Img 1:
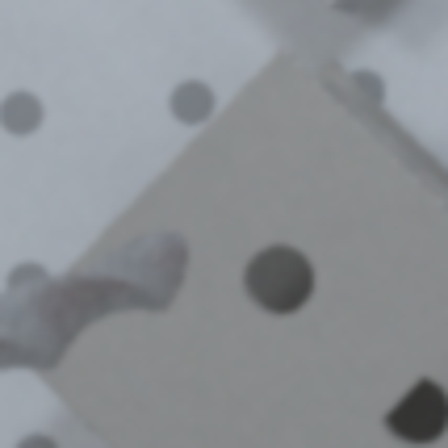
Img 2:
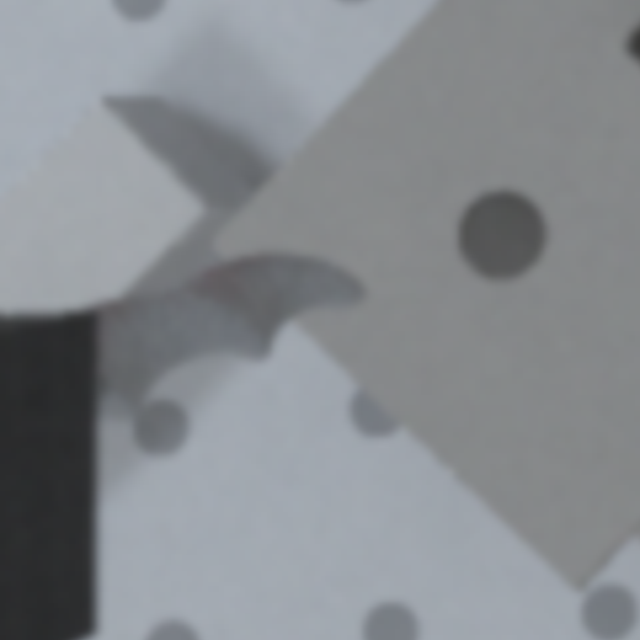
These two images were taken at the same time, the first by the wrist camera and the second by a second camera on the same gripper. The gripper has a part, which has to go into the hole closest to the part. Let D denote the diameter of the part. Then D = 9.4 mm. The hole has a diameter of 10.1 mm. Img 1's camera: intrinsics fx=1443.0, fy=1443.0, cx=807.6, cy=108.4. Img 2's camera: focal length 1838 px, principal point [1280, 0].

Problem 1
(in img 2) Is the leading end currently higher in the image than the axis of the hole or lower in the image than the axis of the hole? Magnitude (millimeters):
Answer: 1.7 mm lower

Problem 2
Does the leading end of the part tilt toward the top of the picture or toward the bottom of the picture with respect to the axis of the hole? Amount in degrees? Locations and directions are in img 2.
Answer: 4 degrees up

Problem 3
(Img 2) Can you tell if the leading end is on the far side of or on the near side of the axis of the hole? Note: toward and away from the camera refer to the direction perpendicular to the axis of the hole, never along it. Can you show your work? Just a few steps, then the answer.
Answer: Img 2: leading end at [315, 284], hole at [501, 235]
Img 1: leading end at [169, 267], hole at [279, 280]
Let g be the gap along the axis, d the offset away from img 2's camera, and s the offset downward in img 2
s ≈ 1.7 mm
In img 2 it looks 16.8 mm out along the axis: 0.4 g + 0.92 d - 0.01 s = 16.8
In img 1 it looks -4.6 mm across the axis (down is positive): -1.0 d - 0.08 s = -4.6
Solving: g = 31.8 mm, d = 4.5 mm
Answer: Far side

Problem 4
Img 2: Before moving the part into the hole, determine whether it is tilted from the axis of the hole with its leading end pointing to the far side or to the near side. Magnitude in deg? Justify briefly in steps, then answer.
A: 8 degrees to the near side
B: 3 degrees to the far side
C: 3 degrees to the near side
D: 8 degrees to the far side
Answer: If it were straight, the part would be seen about 29° from end-on
It's seen about 21° from end-on
Its tail end leans 29 - 21 = 8° to the near side, so its leading end points to the far side
Answer: D

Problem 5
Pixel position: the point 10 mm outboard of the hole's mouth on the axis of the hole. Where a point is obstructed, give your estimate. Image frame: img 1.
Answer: [253, 286]

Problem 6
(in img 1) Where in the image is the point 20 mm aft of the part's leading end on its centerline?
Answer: [80, 307]

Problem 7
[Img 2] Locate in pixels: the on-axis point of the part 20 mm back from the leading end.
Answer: [223, 319]

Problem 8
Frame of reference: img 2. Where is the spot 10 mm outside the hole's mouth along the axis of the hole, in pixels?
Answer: [461, 241]

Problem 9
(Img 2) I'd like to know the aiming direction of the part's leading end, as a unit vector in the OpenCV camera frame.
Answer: [-0.13, 0.00, 0.99]

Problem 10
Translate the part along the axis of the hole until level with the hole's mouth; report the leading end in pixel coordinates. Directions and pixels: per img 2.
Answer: [464, 256]

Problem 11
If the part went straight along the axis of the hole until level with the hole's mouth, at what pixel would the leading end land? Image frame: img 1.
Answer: [263, 250]

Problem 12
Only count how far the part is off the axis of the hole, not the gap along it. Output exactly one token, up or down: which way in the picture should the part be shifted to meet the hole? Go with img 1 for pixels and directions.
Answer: down

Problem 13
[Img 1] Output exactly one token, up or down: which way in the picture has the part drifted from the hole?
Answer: up
